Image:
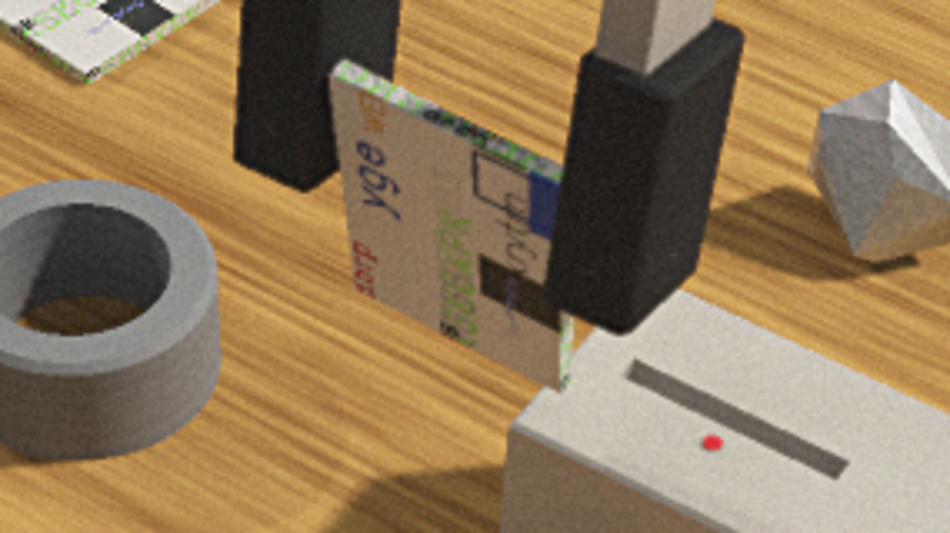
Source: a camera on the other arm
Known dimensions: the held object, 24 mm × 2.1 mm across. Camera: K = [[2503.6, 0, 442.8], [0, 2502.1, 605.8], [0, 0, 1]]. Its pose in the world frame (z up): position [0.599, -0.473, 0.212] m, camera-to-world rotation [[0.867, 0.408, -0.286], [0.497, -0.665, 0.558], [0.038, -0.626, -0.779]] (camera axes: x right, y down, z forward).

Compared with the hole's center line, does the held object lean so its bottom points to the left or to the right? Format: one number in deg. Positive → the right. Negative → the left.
3

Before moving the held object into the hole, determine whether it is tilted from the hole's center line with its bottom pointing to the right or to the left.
right

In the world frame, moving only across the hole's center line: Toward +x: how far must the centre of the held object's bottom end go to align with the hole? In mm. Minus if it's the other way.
24.9

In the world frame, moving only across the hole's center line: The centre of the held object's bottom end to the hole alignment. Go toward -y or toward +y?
+y

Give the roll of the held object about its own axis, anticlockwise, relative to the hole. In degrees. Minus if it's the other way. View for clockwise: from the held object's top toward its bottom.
0

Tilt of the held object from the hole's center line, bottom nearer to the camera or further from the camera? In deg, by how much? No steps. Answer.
further, 10°

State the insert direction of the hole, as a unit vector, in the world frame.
[0.00, 0.00, -1.00]

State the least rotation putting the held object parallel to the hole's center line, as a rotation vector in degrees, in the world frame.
[-11, -1, 0]

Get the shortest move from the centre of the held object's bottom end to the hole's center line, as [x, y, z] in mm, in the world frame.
[24.9, 12.3, 0.0]
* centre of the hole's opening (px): [733, 418]
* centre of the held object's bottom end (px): [461, 334]
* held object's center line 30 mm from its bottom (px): [450, 135]
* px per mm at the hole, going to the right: 10.0
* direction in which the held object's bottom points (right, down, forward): [0.04, 0.48, 0.87]
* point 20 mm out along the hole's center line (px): [760, 273]
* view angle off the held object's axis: 35°

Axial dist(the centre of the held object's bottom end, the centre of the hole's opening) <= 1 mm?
no
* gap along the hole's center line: 9.1 mm
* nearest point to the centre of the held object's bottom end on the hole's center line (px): [745, 354]
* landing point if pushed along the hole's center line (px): [458, 398]
